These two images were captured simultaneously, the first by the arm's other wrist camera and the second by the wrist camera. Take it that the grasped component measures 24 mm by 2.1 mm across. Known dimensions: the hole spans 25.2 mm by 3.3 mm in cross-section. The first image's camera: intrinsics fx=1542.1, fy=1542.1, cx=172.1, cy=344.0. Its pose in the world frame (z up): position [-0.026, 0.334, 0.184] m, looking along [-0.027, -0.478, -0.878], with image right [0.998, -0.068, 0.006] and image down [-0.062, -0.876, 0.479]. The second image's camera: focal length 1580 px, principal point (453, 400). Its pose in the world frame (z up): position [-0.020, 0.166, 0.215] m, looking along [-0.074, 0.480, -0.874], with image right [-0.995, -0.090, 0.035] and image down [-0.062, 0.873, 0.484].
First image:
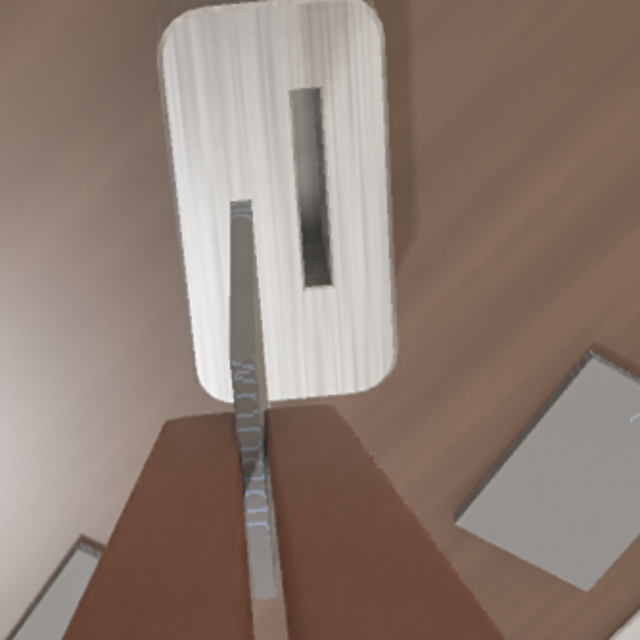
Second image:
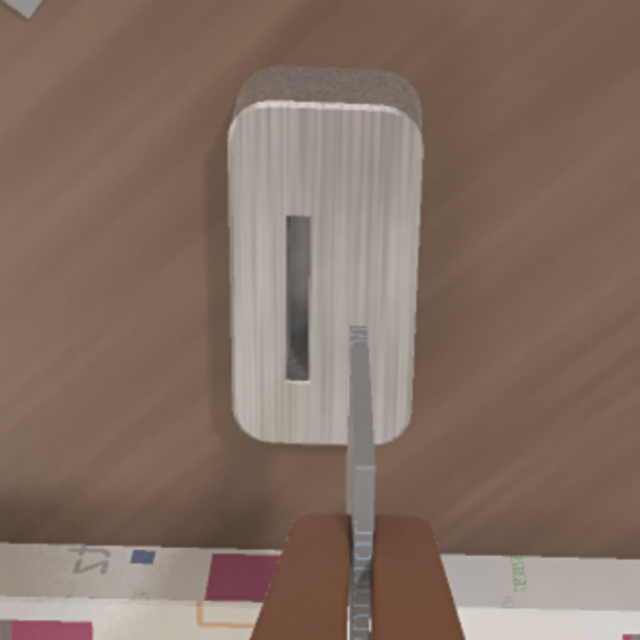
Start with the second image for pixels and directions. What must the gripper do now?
Tilt the grasped component's rear end 2 degrees left, pivoting on its leading end. Move the grasped component 8.8 mm left. Then slide it straight in.

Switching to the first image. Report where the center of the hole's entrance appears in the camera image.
(312, 192)

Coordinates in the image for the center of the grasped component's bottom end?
(250, 308)

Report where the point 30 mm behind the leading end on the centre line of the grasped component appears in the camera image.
(254, 470)

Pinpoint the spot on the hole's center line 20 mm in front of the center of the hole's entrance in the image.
(328, 265)

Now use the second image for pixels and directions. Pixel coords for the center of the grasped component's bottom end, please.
(356, 412)

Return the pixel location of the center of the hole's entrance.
(297, 301)

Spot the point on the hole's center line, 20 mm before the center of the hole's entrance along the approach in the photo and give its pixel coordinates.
(289, 368)

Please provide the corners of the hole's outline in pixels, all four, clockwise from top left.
(285, 216), (310, 217), (308, 381), (285, 381)

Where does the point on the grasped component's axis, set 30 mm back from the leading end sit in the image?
(362, 553)

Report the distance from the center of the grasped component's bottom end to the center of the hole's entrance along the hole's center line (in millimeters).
29.6 mm

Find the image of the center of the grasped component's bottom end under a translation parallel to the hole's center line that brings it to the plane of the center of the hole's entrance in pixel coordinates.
(360, 308)

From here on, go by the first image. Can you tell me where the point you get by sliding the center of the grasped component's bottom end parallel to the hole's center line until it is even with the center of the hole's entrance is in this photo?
(238, 193)
